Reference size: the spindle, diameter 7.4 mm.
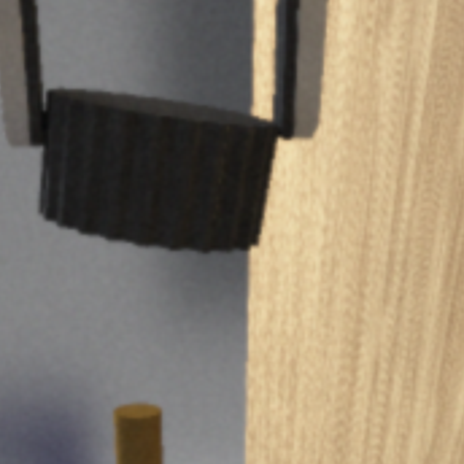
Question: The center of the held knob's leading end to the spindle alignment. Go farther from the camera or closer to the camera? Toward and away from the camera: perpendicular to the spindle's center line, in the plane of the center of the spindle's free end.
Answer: Closer
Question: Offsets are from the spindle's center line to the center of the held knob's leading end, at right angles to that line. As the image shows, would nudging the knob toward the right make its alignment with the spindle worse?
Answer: Yes
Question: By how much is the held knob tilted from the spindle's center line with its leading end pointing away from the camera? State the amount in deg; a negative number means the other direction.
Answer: 2
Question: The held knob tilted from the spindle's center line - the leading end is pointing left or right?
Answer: Left
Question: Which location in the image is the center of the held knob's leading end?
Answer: (149, 226)
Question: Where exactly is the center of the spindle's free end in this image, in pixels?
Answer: (137, 410)
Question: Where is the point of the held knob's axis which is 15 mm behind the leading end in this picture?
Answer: (163, 114)
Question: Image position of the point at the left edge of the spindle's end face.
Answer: (113, 411)
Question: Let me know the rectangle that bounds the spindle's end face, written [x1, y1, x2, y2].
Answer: [113, 403, 161, 417]
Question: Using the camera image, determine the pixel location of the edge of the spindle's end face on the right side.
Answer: (161, 409)
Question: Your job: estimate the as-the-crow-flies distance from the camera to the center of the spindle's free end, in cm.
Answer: 15.8 cm
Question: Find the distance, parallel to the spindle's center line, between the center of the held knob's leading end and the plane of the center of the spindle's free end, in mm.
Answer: 25.1 mm
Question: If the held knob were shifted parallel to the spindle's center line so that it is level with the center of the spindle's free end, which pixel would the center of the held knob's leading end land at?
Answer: (154, 391)
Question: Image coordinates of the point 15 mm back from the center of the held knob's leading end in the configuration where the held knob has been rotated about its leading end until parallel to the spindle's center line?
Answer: (147, 113)
